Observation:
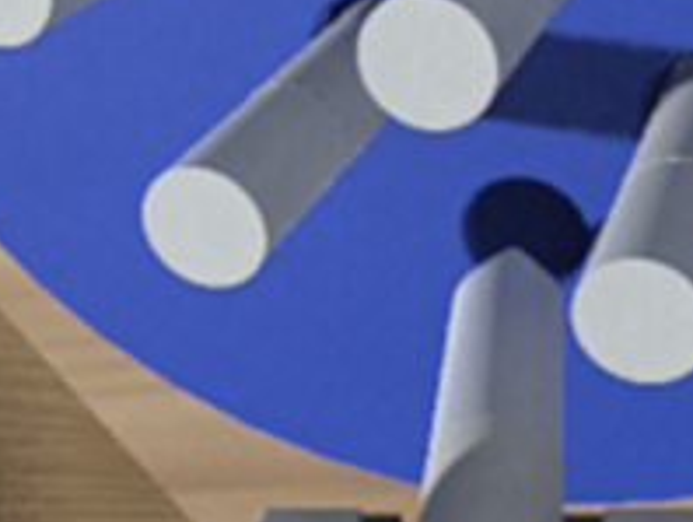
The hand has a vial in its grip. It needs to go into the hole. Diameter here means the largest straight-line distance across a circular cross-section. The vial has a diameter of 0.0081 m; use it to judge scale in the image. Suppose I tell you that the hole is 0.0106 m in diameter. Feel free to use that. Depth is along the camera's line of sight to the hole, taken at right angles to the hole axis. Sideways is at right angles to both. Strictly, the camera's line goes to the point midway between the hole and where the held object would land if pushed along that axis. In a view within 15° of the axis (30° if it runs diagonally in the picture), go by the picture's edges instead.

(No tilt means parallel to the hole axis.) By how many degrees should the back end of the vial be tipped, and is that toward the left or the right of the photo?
11°, toward the left.

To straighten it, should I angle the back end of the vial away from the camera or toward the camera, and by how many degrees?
Away from the camera, 8 degrees

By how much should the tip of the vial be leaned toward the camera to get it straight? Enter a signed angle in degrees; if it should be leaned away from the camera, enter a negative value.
8°

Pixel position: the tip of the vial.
(513, 260)

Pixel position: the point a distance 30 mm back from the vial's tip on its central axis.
(491, 519)

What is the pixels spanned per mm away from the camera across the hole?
10.4

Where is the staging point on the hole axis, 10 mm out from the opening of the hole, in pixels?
(490, 302)

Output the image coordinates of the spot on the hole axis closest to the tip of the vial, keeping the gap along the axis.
(508, 270)

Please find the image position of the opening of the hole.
(526, 237)

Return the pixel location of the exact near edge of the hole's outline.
(553, 188)

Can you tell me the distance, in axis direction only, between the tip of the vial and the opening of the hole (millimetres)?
5.3 mm

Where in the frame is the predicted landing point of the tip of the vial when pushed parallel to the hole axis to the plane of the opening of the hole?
(531, 227)

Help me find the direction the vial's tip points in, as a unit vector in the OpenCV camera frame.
[0.00, -0.32, 0.95]
